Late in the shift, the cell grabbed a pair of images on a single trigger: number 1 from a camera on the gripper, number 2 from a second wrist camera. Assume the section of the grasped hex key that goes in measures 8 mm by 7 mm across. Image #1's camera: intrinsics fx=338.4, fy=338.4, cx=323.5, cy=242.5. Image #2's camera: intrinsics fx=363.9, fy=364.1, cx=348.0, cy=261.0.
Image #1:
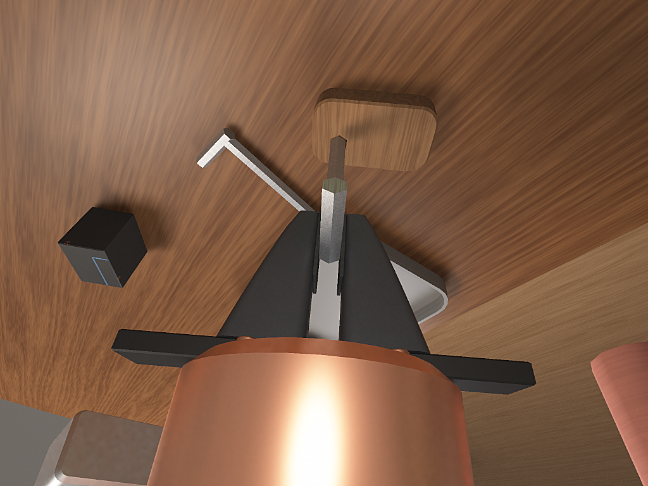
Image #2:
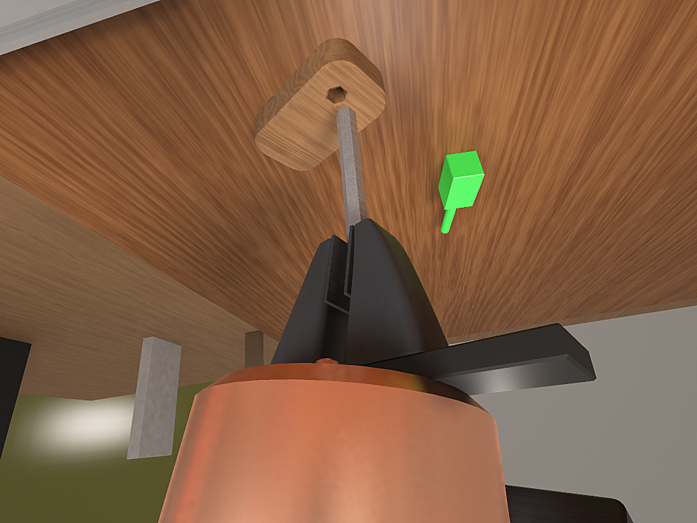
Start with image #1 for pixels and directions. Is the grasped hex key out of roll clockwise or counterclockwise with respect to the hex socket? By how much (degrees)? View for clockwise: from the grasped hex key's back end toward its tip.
0 degrees
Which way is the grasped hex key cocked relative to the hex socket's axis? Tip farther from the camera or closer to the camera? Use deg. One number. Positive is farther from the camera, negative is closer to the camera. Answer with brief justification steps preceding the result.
If it were straight, the grasped hex key would be seen about 28° from end-on
It's seen about 28° from end-on
Its back end leans 28 - 28 = 0°
Answer: 0
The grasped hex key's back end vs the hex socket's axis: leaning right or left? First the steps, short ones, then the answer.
Tip at (337, 143)
50 mm back along its center line: (333, 207)
If it were straight, that would be at (325, 207)
The difference has a component of 7.1 px right
At about 2.64 px/mm, that's 7.1 / 2.64 = 2.7 mm
Its back end leans asin(2.7 / 50) = 3° that way, so its tip points left
Answer: right
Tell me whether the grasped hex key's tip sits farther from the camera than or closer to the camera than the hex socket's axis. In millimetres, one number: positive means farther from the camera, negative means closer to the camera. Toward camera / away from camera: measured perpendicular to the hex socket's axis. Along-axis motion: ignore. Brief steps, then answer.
Image #1: tip at (337, 143), hex socket at (339, 143)
Image #2: tip at (345, 113), hex socket at (337, 96)
Let g be the gap along the axis, d the offset away from image #1's camera, and s the offset to the right in image #1
s ≈ -0.6 mm
In image #1 it looks -0.1 mm out along the axis: 0.48 g + 0.88 d = -0.1
In image #2 it looks 6.7 mm out along the axis: 0.63 g - 0.65 d + 0.42 s = 6.7
Solving: g = 7.0 mm, d = -3.9 mm
Answer: -3.9
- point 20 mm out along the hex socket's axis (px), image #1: (335, 164)
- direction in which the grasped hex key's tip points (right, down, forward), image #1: [0.07, -0.70, 0.71]
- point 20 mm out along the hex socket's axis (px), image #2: (342, 132)
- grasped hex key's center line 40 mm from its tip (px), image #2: (354, 196)
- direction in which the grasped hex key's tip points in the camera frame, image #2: [-0.08, -0.91, 0.41]
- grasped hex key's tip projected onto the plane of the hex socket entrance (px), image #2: (344, 101)
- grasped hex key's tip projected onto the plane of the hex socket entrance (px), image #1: (339, 136)
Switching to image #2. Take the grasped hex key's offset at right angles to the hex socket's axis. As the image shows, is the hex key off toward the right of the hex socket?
Yes
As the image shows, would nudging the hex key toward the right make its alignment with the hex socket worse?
Yes
